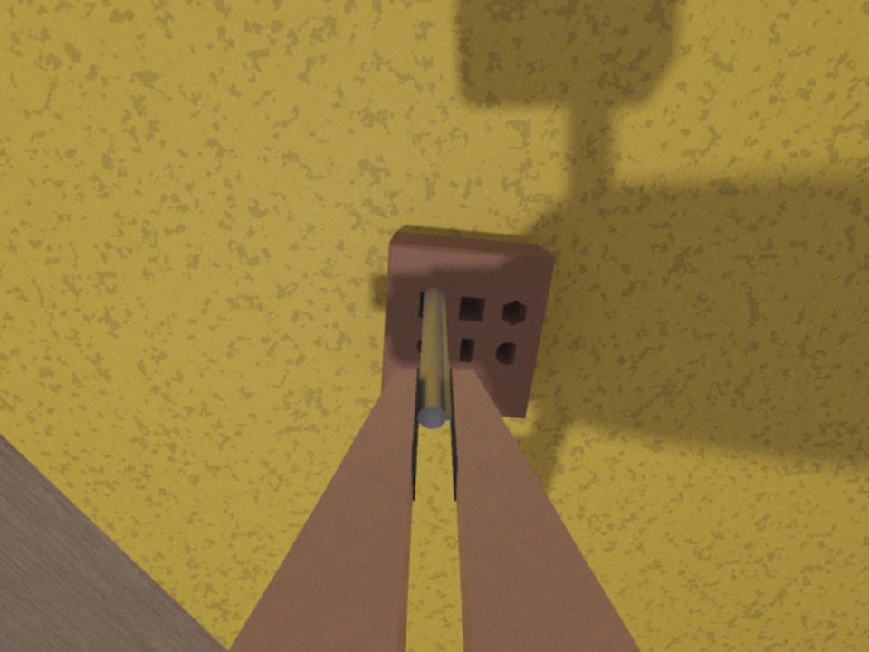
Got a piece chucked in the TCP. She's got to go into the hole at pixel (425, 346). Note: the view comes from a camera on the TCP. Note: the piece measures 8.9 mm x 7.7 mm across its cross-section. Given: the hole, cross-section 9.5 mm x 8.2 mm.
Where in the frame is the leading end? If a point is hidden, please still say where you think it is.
(433, 296)
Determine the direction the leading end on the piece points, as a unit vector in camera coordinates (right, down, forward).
[0.00, -0.46, 0.89]
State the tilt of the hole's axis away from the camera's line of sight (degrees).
23 degrees
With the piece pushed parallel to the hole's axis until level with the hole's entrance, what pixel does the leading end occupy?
(433, 289)
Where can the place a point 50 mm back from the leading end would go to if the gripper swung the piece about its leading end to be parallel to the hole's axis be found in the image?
(432, 339)
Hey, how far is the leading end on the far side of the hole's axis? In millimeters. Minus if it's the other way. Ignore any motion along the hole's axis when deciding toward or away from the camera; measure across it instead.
-28.1
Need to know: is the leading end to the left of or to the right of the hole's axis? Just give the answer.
Right
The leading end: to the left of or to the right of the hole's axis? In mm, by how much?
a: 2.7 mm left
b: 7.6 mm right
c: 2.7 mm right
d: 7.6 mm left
c
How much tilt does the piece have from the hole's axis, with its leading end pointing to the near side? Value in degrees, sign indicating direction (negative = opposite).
7
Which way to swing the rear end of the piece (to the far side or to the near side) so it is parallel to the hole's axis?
Near side
